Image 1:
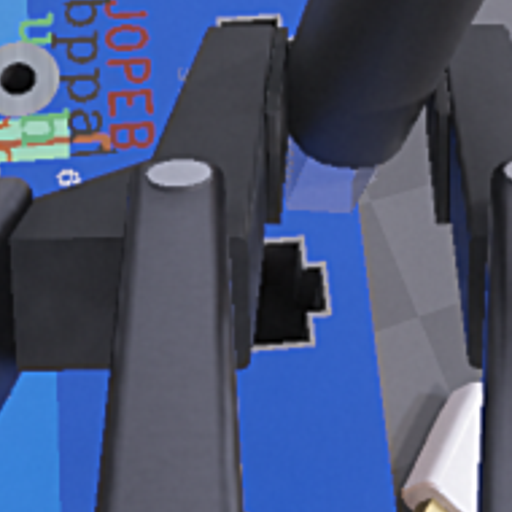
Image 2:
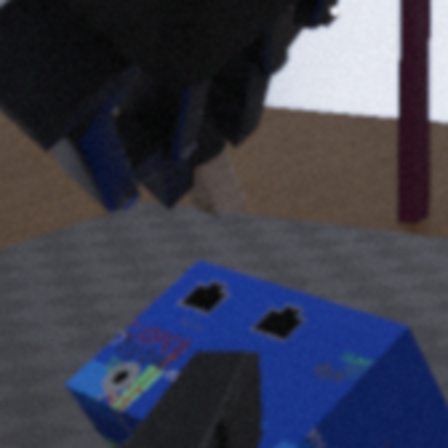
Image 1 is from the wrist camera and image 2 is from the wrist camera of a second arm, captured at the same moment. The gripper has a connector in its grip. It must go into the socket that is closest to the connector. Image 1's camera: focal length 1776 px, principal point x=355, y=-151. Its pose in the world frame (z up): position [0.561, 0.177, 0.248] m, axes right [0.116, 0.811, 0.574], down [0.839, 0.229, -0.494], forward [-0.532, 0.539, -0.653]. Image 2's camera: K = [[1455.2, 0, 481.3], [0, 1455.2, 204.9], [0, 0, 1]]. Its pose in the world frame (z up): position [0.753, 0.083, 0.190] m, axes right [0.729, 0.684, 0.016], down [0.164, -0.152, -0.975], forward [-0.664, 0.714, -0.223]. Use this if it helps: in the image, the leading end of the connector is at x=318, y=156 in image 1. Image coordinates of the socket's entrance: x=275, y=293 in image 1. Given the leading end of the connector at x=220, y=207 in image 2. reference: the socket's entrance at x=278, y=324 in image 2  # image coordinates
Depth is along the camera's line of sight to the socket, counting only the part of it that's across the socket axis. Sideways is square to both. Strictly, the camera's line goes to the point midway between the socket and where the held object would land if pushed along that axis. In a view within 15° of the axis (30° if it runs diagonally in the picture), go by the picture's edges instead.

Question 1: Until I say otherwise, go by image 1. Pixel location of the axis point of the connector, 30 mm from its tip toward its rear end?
x=378, y=26
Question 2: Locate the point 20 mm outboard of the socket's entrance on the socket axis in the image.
x=284, y=229
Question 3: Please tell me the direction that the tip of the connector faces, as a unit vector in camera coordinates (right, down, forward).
[-0.19, 0.52, 0.84]
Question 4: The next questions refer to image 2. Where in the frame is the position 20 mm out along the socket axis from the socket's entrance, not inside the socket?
x=242, y=261
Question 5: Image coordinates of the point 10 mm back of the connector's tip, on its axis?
x=205, y=170
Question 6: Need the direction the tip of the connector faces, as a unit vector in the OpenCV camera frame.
[0.25, 0.82, 0.52]
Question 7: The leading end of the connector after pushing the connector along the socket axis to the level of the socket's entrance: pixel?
x=280, y=313
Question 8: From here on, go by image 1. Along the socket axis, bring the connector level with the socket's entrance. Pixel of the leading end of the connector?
x=299, y=270
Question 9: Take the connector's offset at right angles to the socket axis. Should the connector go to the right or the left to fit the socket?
It should go to the left.
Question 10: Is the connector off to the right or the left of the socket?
It's off to the right.
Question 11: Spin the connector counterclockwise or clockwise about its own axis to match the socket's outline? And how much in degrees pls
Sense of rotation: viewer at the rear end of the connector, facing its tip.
Counterclockwise, 6°
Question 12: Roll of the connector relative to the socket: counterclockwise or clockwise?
Clockwise
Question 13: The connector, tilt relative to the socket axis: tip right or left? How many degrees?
Left, 6°
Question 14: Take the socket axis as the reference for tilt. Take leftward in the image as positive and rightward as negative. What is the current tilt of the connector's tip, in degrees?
6°
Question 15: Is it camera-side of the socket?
No.
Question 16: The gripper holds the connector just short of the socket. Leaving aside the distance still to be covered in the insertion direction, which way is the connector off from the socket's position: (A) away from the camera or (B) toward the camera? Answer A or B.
A
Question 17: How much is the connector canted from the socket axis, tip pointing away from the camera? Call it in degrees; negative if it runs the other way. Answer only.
0
